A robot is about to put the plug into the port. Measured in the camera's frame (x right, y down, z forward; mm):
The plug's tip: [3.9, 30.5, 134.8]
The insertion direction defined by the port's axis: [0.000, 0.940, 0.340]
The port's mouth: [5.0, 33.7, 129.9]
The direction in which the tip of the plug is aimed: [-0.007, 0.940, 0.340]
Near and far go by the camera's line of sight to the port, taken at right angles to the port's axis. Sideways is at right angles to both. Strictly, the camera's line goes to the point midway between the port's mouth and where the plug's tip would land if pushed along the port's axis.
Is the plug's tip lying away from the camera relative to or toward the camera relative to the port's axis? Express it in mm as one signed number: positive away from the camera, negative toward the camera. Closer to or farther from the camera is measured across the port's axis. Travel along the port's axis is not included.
5.6
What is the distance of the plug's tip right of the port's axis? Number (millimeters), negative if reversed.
-1.3
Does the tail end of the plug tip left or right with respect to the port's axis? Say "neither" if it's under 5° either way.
neither
